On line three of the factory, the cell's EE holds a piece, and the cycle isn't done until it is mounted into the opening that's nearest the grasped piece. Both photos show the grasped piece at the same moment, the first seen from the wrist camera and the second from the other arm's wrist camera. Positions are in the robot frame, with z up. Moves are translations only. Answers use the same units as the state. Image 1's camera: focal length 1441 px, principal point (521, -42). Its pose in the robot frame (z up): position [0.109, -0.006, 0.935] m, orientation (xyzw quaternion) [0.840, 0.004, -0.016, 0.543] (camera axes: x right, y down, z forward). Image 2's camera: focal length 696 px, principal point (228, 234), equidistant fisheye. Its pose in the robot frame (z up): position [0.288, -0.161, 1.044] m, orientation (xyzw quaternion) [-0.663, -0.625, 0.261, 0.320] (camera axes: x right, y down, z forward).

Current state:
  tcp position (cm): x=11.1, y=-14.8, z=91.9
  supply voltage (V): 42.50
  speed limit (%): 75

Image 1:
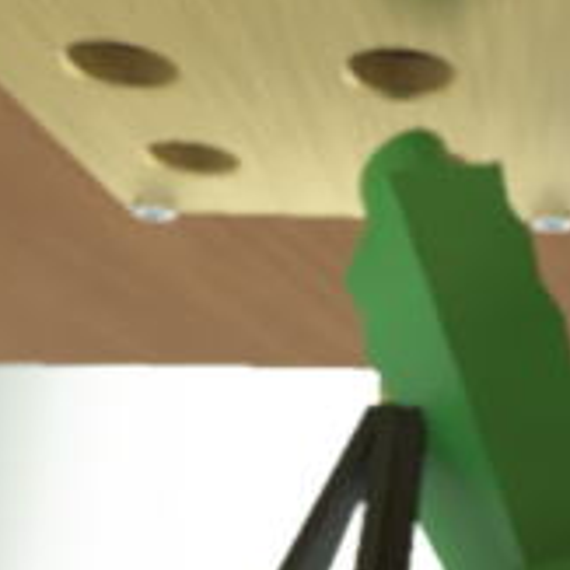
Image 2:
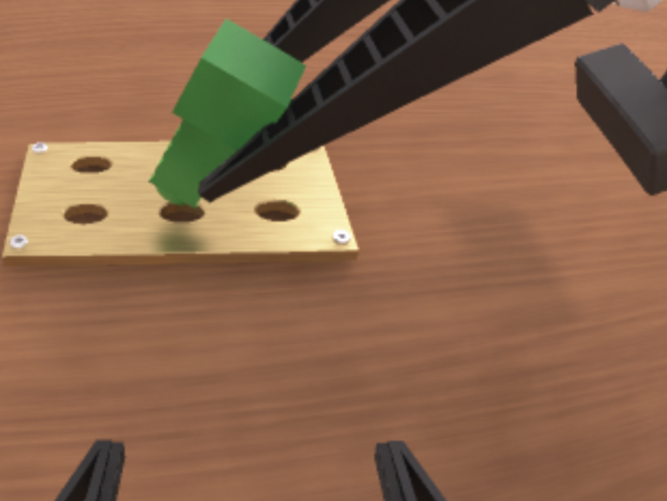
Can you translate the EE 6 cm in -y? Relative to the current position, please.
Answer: x=0.0, y=-6.0, z=0.0
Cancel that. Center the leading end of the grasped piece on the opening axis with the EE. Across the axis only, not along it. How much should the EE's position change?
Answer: x=0.0, y=0.3, z=0.0
